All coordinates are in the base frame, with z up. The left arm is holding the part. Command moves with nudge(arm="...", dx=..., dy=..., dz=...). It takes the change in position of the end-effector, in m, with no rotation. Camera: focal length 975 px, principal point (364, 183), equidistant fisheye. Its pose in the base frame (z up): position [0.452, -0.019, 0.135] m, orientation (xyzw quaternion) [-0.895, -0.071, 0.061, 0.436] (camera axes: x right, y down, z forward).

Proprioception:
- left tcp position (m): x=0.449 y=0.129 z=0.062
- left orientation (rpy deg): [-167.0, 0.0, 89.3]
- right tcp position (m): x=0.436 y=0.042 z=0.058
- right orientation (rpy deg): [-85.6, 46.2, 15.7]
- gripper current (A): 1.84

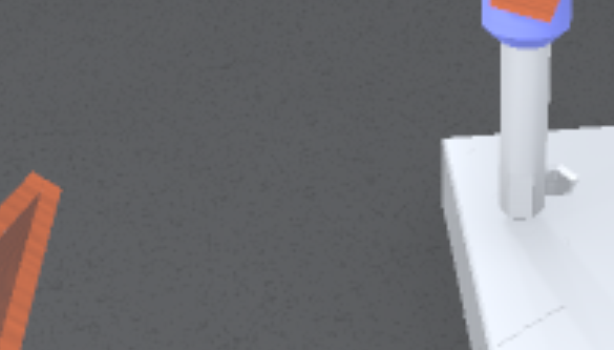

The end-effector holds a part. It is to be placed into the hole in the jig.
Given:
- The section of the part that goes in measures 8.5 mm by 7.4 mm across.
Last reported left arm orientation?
[-167.0, 0.0, 89.3]
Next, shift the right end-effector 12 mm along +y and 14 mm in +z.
nudge(arm="right", dx=0.000, dy=0.012, dz=0.014)
